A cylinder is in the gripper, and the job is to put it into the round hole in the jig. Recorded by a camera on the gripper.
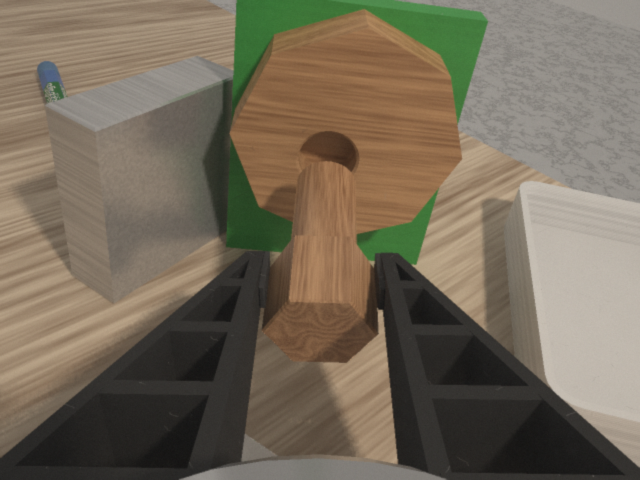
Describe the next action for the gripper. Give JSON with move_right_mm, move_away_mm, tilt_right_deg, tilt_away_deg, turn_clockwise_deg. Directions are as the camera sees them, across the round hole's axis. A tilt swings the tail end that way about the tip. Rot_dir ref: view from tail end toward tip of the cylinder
{"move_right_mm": 0.7, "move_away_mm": -1.4, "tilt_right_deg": 3, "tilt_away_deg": -7, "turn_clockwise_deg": 0}
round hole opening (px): x=327, y=159
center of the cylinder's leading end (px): x=326, y=185
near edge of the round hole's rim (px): x=326, y=133
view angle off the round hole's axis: 30 degrees
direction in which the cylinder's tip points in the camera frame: [0.03, -0.69, 0.72]
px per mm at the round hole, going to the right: 3.5
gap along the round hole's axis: 11.3 mm
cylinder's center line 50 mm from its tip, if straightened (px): x=331, y=313
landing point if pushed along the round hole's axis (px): x=325, y=164
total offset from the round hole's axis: 1.6 mm
